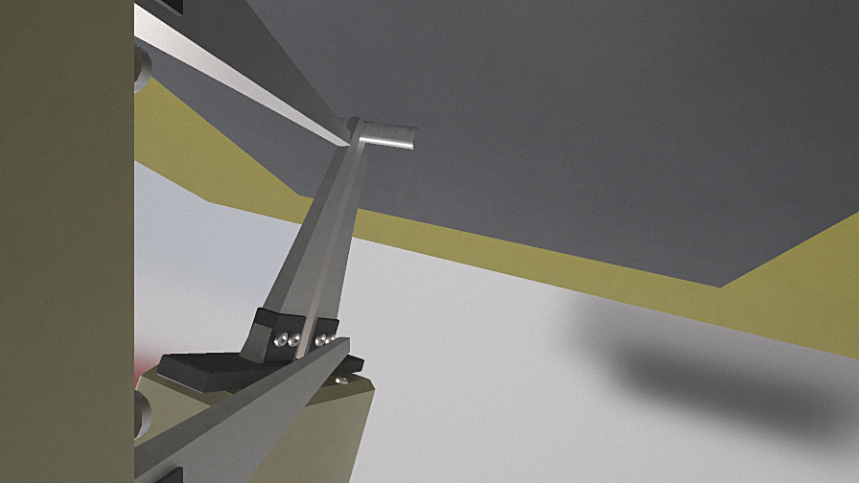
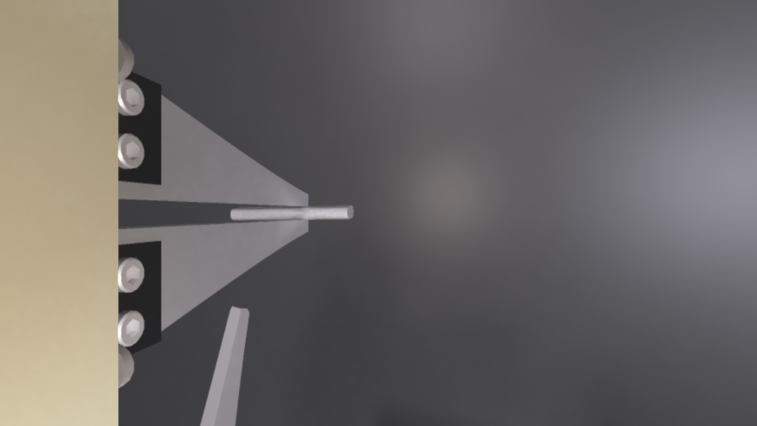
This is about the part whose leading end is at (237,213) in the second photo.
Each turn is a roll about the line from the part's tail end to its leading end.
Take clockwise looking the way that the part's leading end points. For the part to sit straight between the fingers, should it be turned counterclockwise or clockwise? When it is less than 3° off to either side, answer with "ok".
Clockwise
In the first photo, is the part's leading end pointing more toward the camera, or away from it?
Toward
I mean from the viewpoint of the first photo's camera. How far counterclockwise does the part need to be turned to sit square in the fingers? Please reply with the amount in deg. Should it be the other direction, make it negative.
6
